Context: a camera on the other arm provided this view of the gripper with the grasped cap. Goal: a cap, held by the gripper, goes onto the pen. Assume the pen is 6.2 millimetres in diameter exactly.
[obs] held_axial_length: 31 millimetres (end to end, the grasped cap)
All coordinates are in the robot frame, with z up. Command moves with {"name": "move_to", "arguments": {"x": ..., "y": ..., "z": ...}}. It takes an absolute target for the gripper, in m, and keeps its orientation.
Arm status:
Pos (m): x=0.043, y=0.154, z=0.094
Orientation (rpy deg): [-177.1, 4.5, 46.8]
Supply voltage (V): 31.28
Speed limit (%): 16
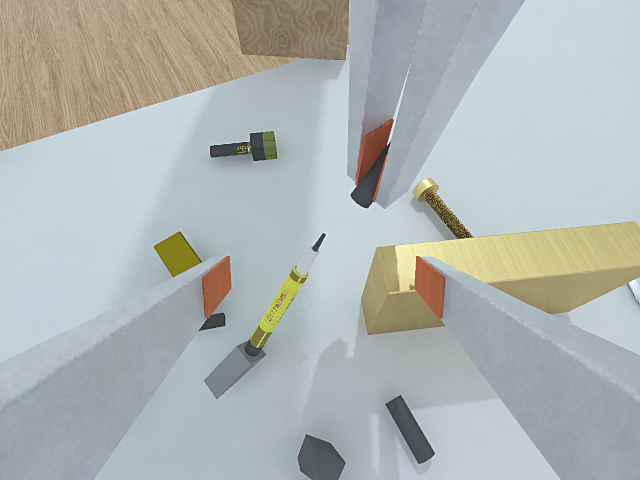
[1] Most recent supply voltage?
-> 31.28 V
